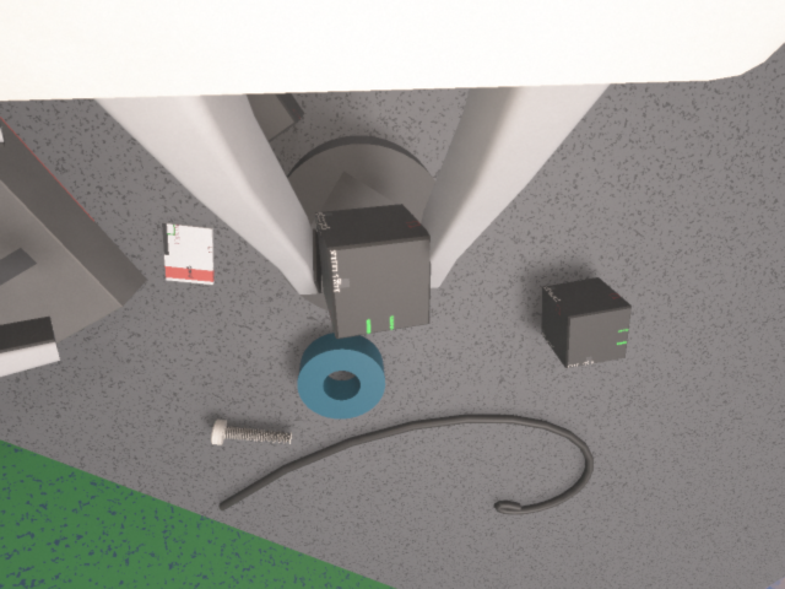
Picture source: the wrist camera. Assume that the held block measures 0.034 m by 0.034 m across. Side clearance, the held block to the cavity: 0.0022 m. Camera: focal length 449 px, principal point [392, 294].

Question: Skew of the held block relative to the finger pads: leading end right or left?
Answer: left

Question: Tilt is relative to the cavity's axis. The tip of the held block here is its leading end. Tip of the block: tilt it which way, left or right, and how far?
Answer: 9° to the right

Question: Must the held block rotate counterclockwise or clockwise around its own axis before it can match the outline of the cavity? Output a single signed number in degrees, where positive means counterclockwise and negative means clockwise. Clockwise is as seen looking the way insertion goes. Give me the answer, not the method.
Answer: -35

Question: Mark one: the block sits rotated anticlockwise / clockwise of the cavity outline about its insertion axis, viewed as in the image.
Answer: anticlockwise

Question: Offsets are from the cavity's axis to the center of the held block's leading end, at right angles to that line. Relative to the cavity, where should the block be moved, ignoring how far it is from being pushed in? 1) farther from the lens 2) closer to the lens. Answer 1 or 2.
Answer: 1

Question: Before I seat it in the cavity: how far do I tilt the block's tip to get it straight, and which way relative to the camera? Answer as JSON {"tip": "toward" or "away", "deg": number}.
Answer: {"tip": "away", "deg": 2}
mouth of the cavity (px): [358, 227]
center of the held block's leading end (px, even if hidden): [361, 248]
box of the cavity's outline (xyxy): [302, 170, 413, 277]
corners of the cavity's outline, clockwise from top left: [343, 170], [413, 215], [370, 277], [302, 240]
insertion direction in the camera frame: [-0.09, -0.46, 0.88]
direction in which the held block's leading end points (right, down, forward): [-0.25, -0.46, 0.85]
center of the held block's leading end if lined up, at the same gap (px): [359, 255]
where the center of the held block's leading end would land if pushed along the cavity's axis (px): [359, 221]
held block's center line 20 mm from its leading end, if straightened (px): [363, 268]
